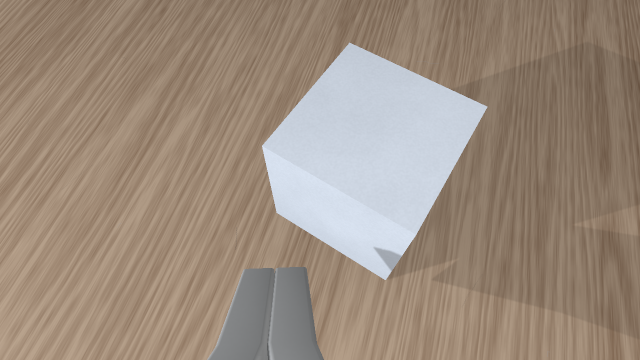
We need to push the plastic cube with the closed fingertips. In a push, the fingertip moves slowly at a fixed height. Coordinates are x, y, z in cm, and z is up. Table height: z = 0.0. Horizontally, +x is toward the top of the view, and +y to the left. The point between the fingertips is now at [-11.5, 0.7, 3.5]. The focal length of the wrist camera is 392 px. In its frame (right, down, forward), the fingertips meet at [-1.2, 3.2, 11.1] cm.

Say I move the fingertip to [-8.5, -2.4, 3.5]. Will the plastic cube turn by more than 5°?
Yes.

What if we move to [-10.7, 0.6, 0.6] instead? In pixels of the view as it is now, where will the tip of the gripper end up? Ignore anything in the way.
[288, 288]

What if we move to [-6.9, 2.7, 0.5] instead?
[240, 193]
